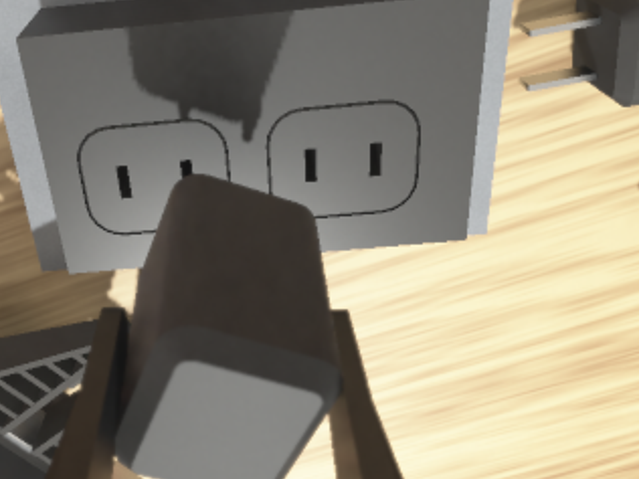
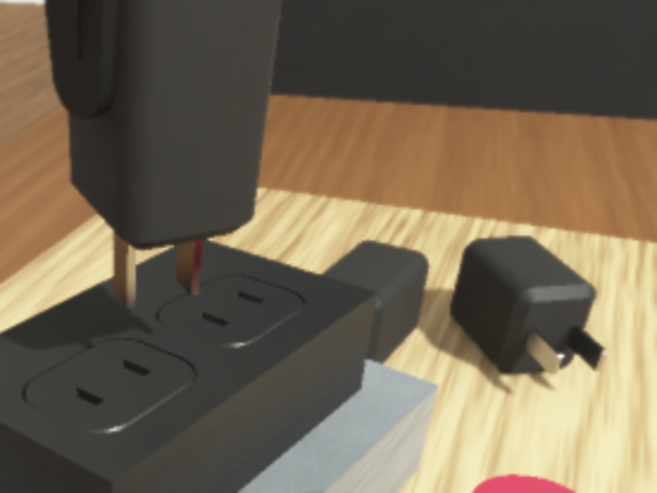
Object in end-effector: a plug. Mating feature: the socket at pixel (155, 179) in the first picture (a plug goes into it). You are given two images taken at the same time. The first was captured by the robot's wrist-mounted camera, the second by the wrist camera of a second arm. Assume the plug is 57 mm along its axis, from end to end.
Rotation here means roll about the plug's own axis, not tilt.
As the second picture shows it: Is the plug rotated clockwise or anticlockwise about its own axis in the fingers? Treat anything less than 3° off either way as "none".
clockwise

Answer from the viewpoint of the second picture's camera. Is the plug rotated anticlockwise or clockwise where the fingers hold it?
clockwise

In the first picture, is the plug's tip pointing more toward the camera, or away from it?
away
